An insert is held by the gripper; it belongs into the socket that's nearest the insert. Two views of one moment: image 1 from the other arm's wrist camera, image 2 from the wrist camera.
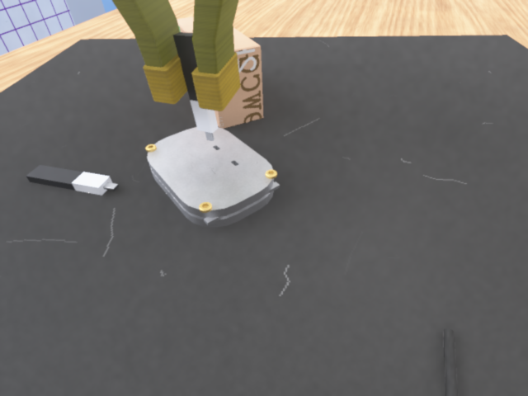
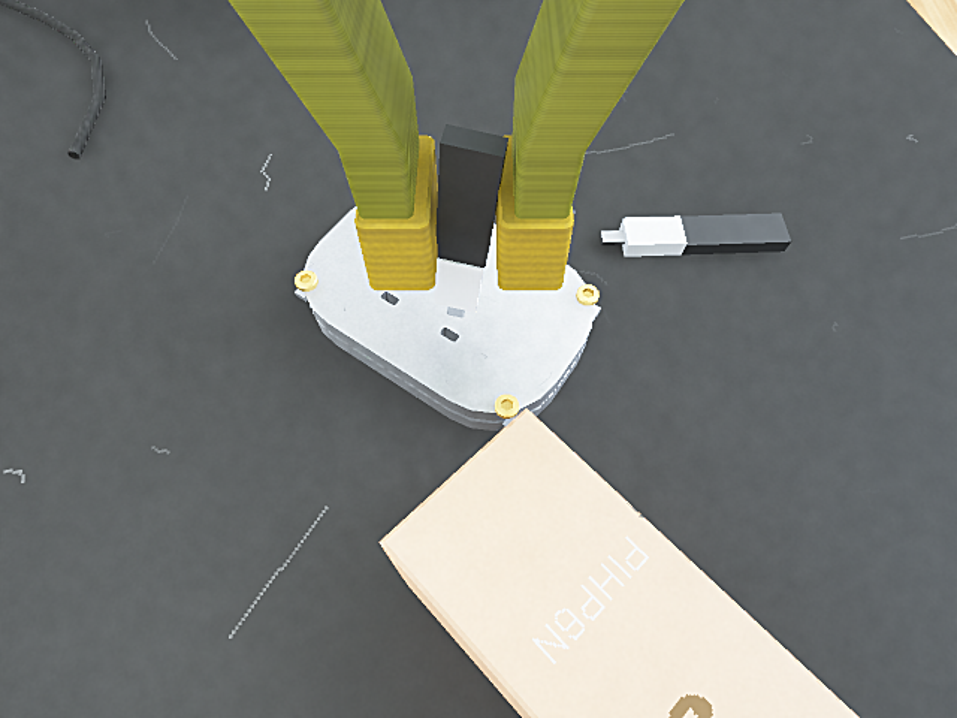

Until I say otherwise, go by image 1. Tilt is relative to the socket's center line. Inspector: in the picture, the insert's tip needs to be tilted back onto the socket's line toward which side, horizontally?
Left

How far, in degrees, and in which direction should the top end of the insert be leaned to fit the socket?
4° to the right

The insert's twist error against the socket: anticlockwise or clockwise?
The twist error is anticlockwise.

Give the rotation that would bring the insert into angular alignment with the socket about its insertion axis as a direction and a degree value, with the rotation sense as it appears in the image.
clockwise 23 deg

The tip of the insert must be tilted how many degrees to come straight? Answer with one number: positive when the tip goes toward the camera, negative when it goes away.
-3°

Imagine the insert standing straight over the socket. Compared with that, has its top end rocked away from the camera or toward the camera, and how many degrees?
Away from the camera, 3 degrees.

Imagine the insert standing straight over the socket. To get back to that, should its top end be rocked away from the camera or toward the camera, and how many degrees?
Toward the camera, 3 degrees.

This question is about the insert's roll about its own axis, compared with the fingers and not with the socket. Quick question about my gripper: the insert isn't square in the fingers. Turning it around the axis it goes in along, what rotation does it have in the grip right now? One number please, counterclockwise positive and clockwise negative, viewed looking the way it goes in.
-11°

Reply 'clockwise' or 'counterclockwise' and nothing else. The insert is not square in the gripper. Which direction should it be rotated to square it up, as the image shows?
counterclockwise

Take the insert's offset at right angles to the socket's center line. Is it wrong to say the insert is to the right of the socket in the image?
Yes

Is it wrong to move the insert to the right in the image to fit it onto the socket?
No

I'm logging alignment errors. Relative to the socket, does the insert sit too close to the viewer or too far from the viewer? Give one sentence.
It sits too close to the viewer.

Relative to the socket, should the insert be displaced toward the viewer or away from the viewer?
Away from the viewer

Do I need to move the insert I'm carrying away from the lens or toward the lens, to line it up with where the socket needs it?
I need to move it away from the lens.
